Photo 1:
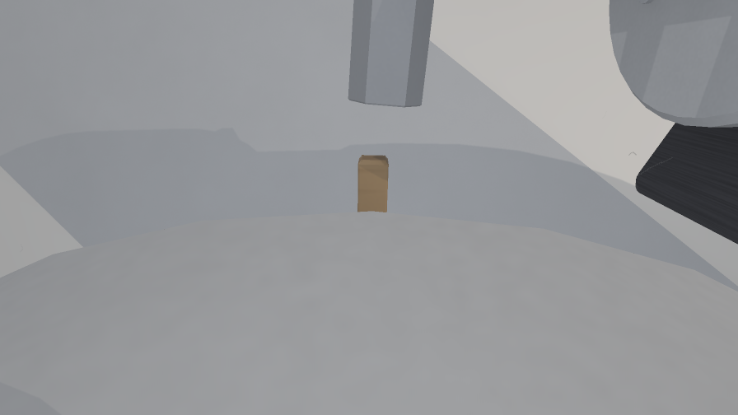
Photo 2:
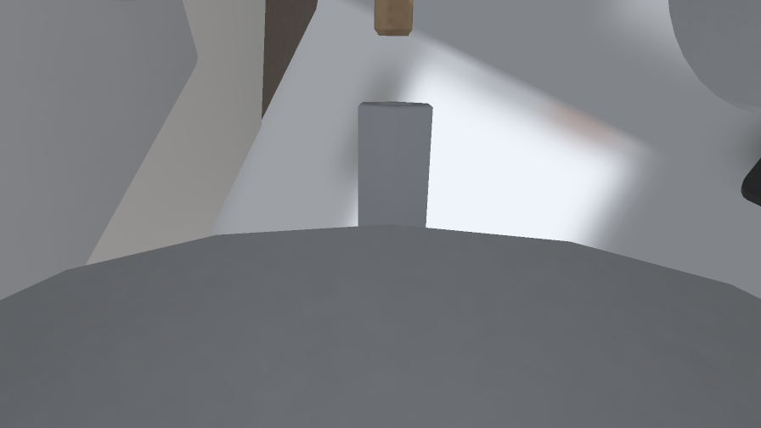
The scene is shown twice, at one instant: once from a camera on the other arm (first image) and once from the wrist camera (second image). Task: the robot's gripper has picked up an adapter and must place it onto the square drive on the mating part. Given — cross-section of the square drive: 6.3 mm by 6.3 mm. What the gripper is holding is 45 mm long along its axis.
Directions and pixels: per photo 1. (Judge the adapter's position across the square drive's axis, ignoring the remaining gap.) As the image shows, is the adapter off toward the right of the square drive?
Yes
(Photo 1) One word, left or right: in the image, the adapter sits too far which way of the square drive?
right
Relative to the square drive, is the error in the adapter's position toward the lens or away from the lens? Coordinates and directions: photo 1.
Toward the lens
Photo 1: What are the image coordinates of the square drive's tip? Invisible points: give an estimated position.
[373, 157]
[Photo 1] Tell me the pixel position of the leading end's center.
[384, 103]
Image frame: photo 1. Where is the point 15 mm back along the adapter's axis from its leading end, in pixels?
[392, 21]
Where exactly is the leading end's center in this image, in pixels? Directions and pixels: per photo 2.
[395, 103]
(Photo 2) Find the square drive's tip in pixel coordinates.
[393, 35]
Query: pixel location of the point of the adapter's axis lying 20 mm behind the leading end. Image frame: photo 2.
[392, 208]
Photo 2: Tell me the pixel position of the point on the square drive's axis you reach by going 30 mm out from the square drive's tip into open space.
[390, 197]
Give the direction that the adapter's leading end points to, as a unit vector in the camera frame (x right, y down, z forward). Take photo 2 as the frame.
[0.02, -0.94, -0.33]
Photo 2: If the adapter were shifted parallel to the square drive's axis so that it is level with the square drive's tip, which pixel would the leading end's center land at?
[396, 35]
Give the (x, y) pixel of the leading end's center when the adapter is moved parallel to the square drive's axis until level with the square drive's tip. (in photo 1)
[382, 158]
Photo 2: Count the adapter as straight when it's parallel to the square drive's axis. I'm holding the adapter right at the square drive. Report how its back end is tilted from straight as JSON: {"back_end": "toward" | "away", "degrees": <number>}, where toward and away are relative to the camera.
{"back_end": "toward", "degrees": 3}
